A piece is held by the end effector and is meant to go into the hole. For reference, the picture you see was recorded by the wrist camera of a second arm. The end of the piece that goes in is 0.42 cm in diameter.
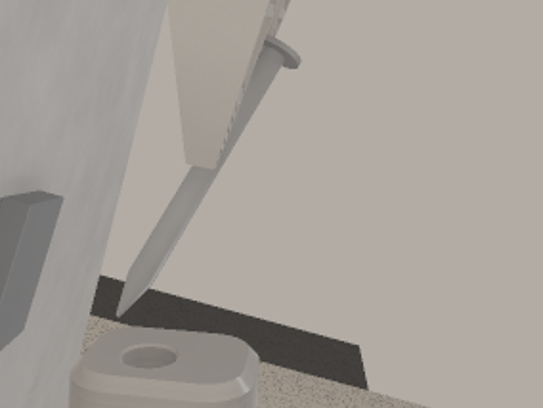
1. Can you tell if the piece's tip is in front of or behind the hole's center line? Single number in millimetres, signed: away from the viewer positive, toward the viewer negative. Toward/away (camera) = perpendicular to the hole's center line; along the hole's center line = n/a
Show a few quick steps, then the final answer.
Tip at (117, 316), hole at (149, 355)
Gap along the axis ≈ 0.3 mm
Pushed straight in, it lands at (117, 318)
Its miss has a component of 37.4 px away from the viewer
Scale that way ≈ 2.78 px/mm
Offset = 37.4 / 2.78 = 13.5 mm
So: 13.5
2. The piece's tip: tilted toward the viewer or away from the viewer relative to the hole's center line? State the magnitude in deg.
12° toward
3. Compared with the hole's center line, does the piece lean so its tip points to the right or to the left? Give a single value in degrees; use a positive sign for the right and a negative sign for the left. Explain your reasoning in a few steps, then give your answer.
Tip at (117, 316)
30 mm back along its center line: (220, 143)
If it were straight, that would be at (126, 114)
The difference has a component of 96.5 px to the right
At about 6.47 px/mm, that's 96.5 / 6.47 = 14.9 mm
Its rear end leans asin(14.9 / 30) = 30° that way, so its tip points to the left
So: -30
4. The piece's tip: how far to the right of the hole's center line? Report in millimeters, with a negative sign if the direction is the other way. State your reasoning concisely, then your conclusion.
Tip at (117, 316), hole at (149, 355)
Gap along the axis ≈ 0.3 mm
Pushed straight in, it lands at (117, 318)
Its miss has a component of 33.6 px to the left
Scale that way ≈ 7.26 px/mm
Offset = 33.6 / 7.26 = 4.6 mm
So: -4.6
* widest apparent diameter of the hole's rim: 55 px
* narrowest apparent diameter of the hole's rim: 23 px
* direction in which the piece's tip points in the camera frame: [-0.50, 0.83, -0.26]
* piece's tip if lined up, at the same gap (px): (149, 352)
